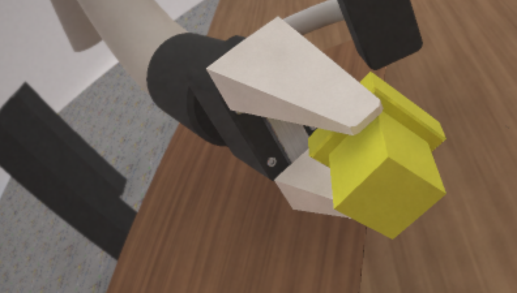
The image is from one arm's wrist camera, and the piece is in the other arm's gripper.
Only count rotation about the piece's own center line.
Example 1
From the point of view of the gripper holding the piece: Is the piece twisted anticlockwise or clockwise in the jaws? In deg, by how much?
30° clockwise

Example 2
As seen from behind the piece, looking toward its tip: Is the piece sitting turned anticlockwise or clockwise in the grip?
clockwise
